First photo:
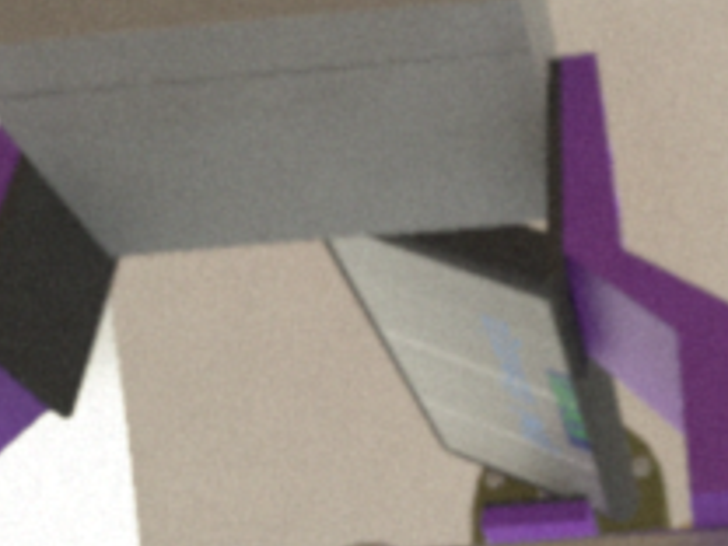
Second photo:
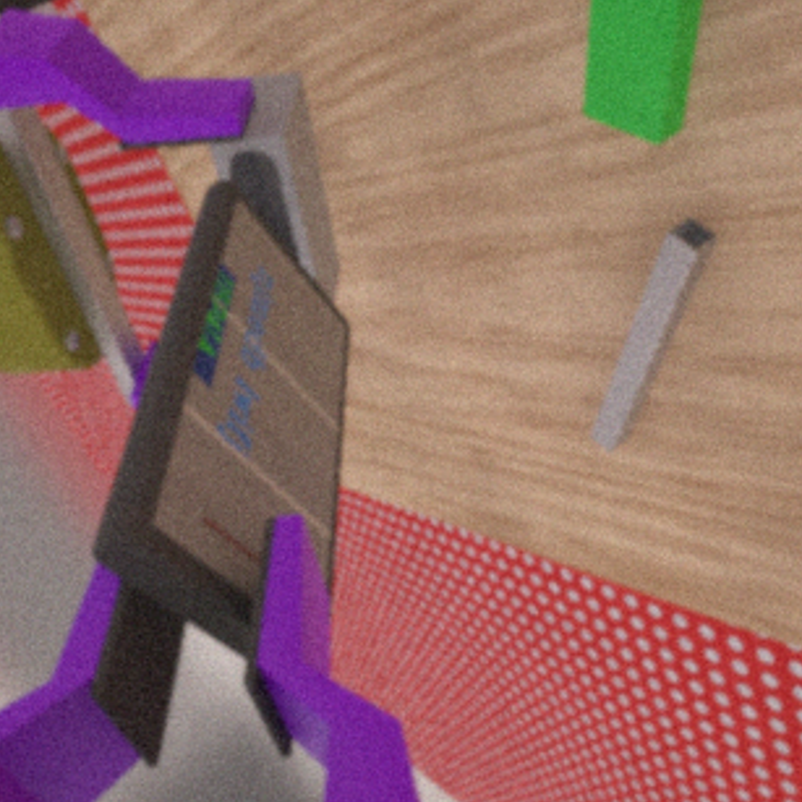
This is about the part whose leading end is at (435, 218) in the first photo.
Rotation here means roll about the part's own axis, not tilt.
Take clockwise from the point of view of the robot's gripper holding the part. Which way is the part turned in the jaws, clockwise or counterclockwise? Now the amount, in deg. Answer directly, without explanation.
counterclockwise, 26°
